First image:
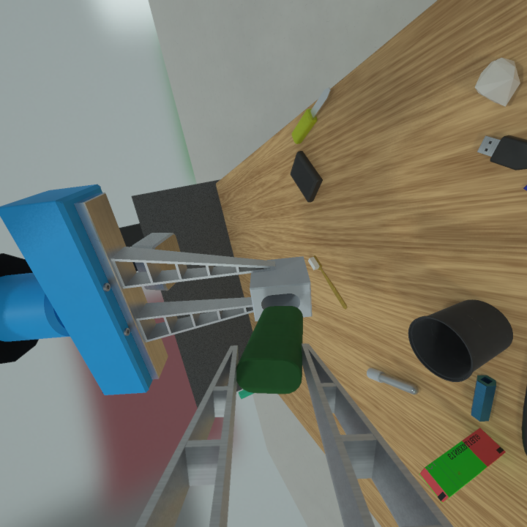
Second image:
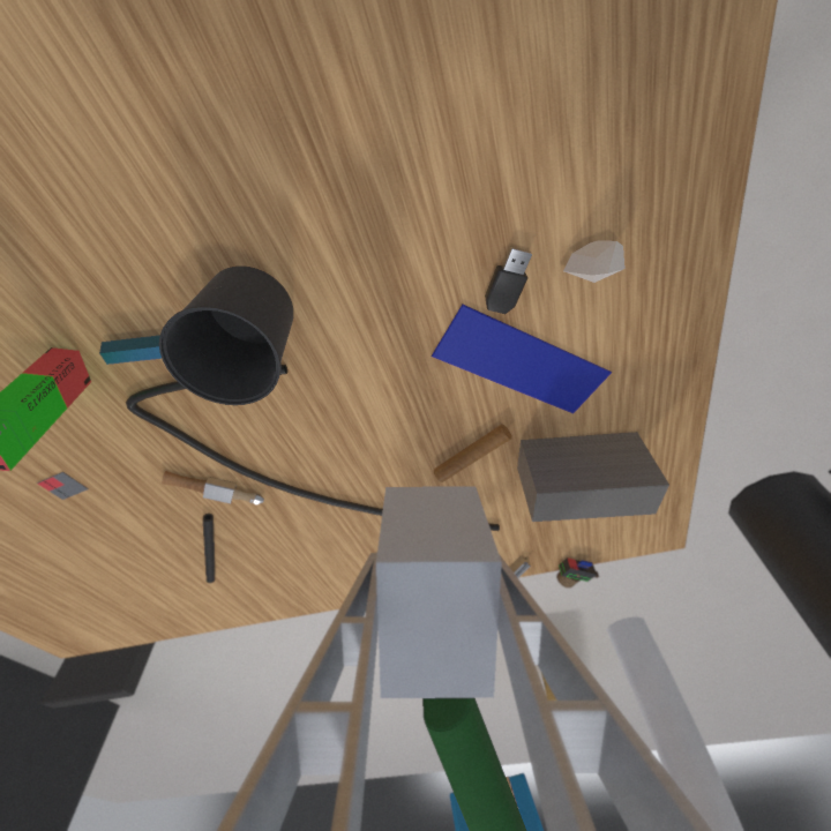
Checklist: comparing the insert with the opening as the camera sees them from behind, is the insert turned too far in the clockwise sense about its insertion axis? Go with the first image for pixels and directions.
Yes

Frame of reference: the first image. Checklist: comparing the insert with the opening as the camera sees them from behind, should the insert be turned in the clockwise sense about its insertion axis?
No

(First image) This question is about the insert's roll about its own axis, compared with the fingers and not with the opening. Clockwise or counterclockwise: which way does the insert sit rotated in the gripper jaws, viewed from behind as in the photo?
Counterclockwise

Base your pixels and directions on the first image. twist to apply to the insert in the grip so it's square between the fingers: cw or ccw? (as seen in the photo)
cw

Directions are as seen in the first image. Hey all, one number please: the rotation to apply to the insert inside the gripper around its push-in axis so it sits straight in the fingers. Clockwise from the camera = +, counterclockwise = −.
3°

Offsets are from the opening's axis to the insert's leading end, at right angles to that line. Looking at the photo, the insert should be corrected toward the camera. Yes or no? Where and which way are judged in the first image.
No

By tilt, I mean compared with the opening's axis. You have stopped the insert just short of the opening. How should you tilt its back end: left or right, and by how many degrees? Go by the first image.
Right, 6°

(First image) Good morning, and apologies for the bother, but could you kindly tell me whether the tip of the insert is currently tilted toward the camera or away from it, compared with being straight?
Away
